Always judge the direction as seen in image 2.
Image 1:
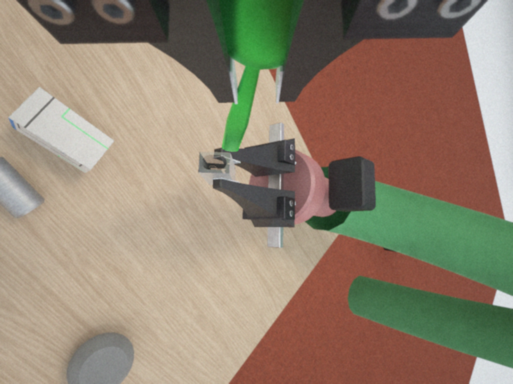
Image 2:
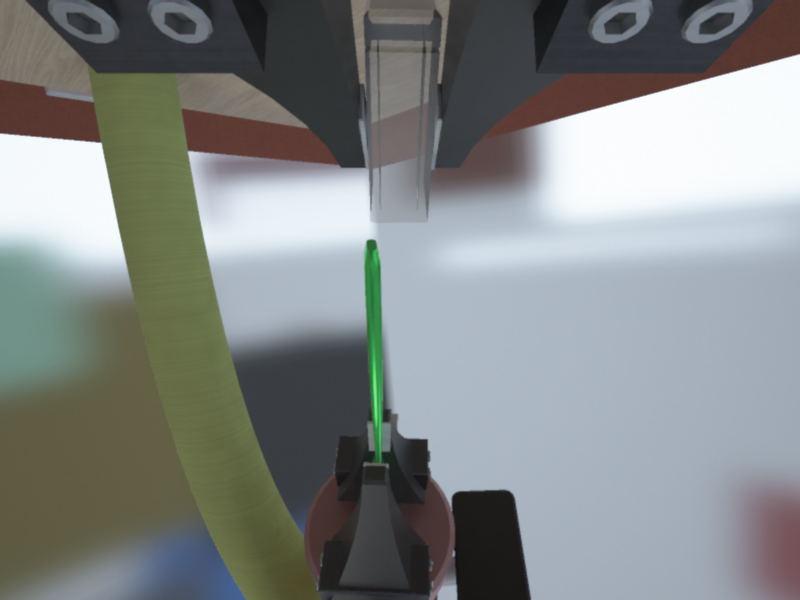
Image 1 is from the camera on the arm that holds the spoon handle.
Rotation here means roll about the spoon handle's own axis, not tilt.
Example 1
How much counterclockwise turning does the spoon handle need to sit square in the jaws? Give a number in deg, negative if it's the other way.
-8
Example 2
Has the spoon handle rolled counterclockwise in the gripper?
yes
